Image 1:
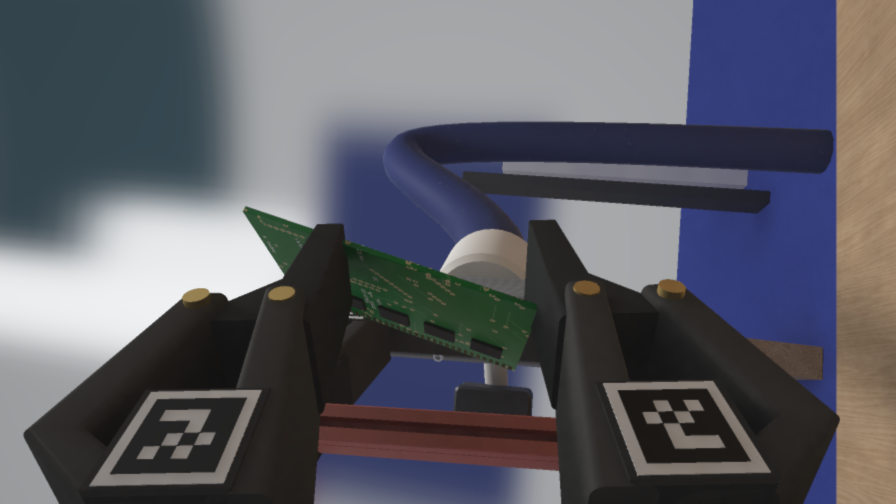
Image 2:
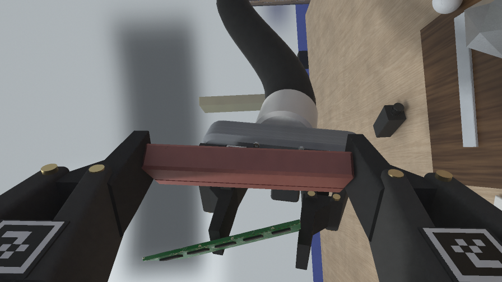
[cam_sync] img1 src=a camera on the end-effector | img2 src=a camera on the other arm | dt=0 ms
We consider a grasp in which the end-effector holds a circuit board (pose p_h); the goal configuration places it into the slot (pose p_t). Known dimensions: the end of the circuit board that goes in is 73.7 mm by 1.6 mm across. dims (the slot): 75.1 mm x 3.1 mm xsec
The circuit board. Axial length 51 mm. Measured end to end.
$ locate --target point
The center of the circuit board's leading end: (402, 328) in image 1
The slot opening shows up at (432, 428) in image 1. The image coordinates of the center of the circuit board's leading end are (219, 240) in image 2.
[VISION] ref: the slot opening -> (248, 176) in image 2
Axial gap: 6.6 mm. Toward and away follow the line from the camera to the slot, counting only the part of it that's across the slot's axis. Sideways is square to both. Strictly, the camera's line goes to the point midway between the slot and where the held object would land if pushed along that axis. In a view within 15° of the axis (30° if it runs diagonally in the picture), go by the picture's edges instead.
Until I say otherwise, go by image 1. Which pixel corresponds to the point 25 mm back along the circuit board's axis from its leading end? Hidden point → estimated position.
(395, 298)

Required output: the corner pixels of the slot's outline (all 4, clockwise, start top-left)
(312, 415), (562, 431), (562, 442), (310, 425)

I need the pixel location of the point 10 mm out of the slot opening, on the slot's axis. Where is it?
(427, 420)

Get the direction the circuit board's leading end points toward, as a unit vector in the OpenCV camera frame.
[0.00, 0.45, 0.89]

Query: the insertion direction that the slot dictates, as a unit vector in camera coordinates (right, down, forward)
[0.12, 0.51, 0.85]

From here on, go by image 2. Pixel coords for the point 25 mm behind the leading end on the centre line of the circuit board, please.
(231, 242)

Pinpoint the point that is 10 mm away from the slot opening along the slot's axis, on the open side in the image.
(249, 182)

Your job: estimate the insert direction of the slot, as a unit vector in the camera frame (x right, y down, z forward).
[-0.03, -0.39, -0.92]

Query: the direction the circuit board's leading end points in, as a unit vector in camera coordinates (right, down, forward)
[-0.15, -0.34, -0.93]

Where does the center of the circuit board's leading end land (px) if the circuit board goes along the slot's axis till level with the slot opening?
(217, 239)

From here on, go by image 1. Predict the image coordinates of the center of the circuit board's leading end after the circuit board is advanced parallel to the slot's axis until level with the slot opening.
(406, 336)

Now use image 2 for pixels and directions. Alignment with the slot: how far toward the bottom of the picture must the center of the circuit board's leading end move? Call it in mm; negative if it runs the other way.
-27.5

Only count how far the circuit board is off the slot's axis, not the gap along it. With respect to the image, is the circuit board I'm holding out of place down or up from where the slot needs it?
down

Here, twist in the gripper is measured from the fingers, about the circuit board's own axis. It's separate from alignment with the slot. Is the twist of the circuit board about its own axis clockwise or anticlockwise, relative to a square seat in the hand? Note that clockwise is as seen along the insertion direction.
Clockwise

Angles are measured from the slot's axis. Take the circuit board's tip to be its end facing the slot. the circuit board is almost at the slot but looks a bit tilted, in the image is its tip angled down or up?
its tip is angled down.

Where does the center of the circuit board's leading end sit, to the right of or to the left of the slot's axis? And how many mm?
13.2 mm left

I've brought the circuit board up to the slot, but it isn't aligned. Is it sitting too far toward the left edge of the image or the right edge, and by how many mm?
The left edge, 13.2 mm

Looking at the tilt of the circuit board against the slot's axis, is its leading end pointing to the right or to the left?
Left

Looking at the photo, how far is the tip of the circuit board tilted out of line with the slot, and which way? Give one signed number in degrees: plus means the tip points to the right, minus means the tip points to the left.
-7°

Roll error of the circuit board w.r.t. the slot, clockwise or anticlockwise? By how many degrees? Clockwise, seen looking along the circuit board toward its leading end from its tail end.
15 degrees clockwise

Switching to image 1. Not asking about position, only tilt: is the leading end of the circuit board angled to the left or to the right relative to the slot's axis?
Left

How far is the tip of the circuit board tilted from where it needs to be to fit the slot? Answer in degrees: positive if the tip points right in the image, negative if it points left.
-4°
